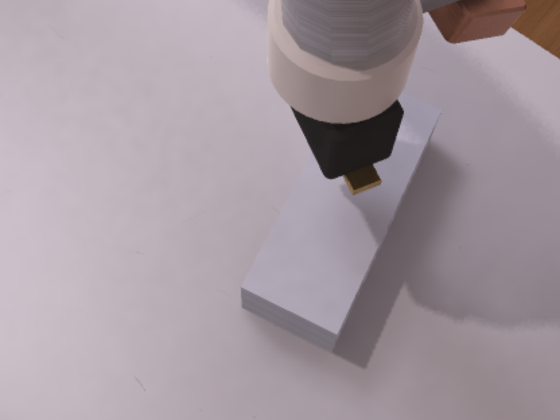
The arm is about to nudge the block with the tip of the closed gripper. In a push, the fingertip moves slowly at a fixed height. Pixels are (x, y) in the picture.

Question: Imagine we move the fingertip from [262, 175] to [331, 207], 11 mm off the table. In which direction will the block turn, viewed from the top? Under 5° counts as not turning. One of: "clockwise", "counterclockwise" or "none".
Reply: none

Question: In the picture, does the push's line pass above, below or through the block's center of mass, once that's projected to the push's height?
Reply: Through it

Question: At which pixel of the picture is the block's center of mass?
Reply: [343, 207]

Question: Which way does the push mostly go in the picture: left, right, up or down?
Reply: right
